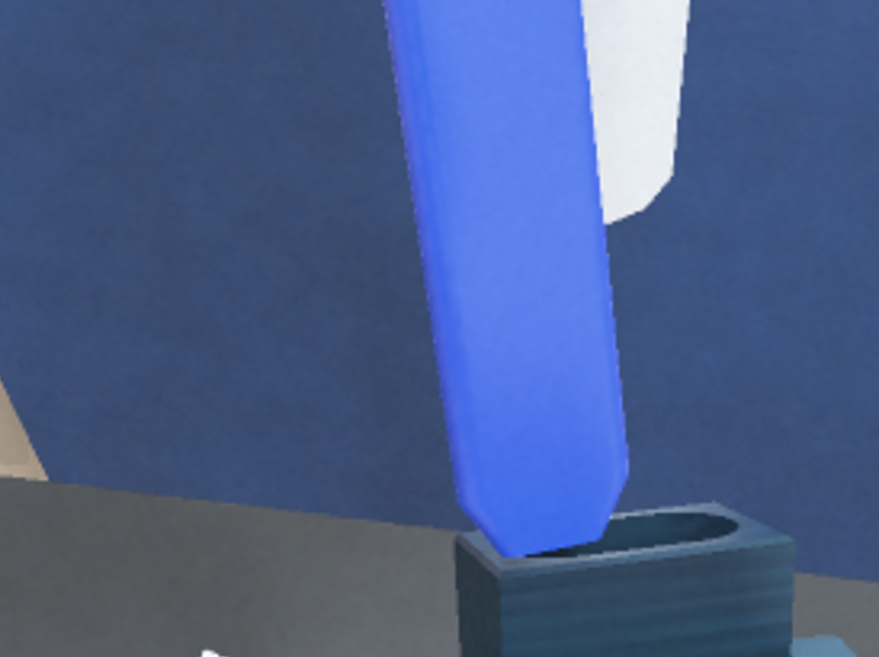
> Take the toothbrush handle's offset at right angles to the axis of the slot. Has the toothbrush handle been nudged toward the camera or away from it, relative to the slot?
Toward it
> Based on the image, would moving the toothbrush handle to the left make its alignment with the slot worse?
Yes
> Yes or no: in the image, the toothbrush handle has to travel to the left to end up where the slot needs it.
No
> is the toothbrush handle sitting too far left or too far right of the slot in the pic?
too far left
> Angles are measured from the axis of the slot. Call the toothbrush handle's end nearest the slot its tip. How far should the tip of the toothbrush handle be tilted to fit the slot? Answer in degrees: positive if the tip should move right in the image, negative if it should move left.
-5°
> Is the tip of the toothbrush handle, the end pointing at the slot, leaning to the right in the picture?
Yes
